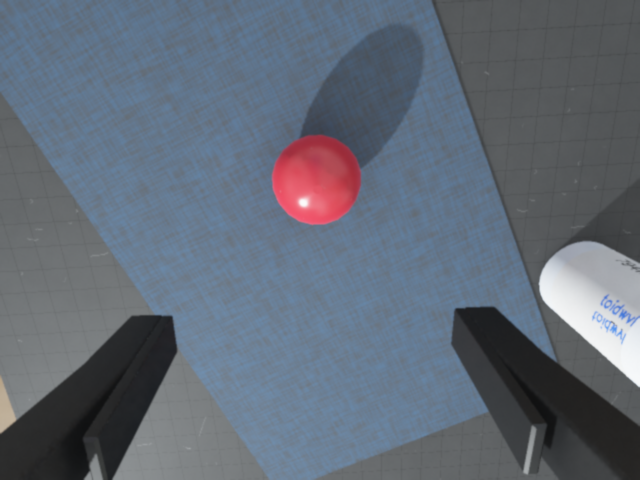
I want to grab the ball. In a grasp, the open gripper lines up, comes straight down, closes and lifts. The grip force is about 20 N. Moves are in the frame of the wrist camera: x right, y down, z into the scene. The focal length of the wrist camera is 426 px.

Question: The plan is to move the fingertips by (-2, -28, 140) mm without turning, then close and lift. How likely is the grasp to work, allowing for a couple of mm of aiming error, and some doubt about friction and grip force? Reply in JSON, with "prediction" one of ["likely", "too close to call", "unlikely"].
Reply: {"prediction": "unlikely"}
